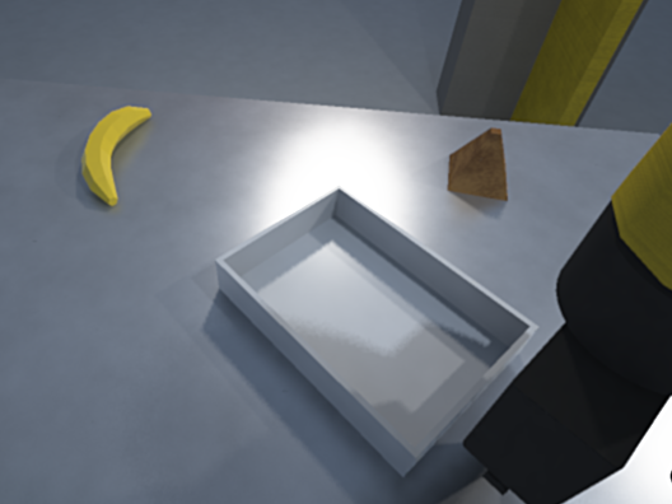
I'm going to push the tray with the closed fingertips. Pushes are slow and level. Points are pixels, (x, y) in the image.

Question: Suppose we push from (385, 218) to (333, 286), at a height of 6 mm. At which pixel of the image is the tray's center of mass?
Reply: (364, 311)

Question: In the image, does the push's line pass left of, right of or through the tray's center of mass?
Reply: Left of it

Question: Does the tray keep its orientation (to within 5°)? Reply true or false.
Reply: false
